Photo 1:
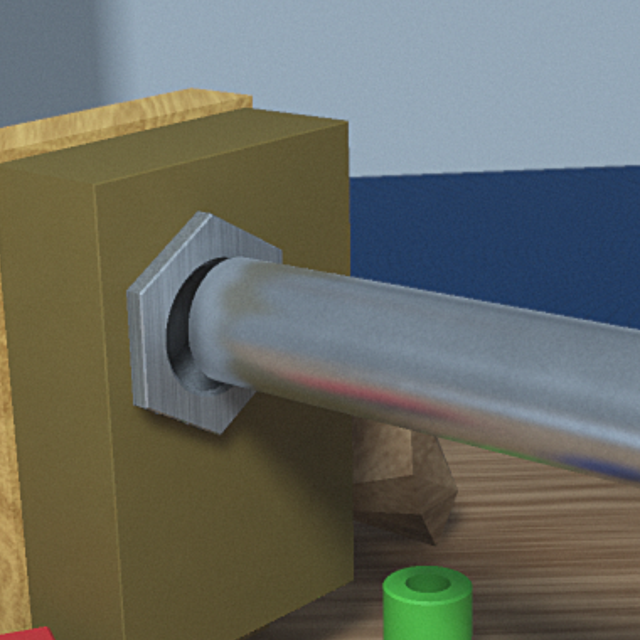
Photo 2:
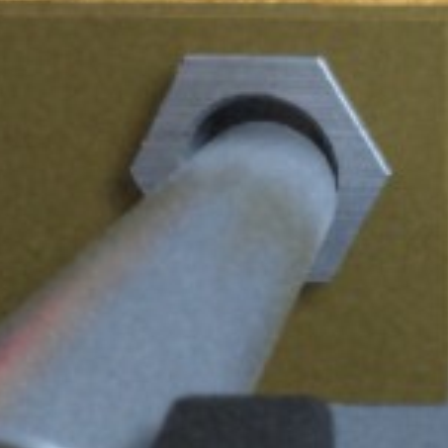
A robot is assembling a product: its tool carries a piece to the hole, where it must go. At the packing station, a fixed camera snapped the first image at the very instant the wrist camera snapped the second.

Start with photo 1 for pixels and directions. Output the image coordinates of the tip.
(233,319)
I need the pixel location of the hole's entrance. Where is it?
(216,327)
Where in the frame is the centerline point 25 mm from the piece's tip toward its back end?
(320,339)
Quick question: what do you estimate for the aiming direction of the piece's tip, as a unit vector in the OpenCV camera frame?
[-0.69, -0.22, 0.68]
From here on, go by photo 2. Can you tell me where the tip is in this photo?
(264,193)
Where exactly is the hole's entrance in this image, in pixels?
(258,174)
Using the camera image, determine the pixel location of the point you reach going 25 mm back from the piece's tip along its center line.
(239,226)
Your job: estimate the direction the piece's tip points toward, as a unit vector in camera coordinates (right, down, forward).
[-0.02, -0.35, 0.94]
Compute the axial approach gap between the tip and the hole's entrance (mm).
2
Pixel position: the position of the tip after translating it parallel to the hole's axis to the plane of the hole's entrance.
(266,191)
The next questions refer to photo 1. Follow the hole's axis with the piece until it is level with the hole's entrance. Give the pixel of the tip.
(227,318)
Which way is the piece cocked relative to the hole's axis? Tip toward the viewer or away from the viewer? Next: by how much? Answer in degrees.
0.7° away
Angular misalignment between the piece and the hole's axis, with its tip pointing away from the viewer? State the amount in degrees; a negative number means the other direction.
0.7
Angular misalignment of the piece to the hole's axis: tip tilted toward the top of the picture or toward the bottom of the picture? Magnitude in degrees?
1.0° down
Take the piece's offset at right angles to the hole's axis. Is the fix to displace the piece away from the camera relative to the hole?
No
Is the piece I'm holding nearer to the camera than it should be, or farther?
It's farther than it should be.
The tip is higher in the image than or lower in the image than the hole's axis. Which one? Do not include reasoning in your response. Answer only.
higher
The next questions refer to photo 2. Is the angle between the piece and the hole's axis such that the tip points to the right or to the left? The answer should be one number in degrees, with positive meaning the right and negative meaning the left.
-1.2
